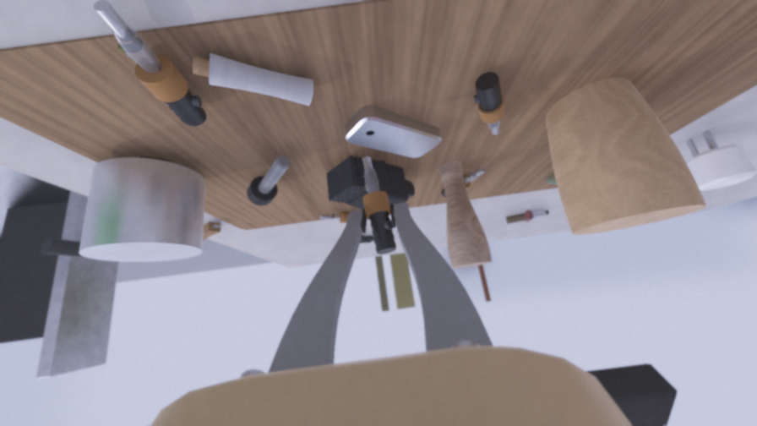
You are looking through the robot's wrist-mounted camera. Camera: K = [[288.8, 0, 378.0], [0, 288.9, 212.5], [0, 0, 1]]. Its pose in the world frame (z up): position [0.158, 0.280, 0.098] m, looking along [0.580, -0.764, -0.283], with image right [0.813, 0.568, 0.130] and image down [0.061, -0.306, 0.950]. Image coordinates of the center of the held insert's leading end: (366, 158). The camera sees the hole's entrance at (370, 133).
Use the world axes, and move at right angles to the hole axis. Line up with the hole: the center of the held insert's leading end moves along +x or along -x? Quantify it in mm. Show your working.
Move right ≈ 4.0 mm, along [0.80, 0.60, 0.00]
Move farther from the camera ≈ -1.4 mm, along [0.60, -0.80, 0.00]
x: 4.0 × 0.8 + -1.4 × 0.6 = 2.4 mm
=> +x, 2.4 mm
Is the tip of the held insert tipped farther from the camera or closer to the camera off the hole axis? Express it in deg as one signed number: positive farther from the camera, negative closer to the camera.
4
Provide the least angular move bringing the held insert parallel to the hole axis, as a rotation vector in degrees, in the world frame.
[6, -1, 0]
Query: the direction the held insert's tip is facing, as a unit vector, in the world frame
[-0.01, -0.10, -0.99]
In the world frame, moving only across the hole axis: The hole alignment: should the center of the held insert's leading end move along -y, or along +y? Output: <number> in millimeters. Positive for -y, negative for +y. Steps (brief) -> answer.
Move right ≈ 4.0 mm, along [0.80, 0.60, 0.00]
Move farther from the camera ≈ -1.4 mm, along [0.60, -0.80, 0.00]
y: 4.0 × 0.6 + -1.4 × -0.8 = 3.5 mm
=> -3.5
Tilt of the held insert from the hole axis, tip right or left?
left
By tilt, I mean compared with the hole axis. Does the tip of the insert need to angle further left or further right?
Further right
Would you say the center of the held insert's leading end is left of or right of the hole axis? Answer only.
left
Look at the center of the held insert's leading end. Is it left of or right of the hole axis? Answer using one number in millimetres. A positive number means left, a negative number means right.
4.0
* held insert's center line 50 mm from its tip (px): (385, 244)
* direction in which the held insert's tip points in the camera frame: [-0.20, -0.91, 0.35]
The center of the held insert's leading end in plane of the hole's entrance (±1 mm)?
no
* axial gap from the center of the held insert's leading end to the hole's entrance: 14.7 mm
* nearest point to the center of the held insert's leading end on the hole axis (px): (373, 156)
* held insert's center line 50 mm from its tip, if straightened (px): (378, 247)
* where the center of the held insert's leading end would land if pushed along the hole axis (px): (363, 135)
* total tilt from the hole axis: 6°
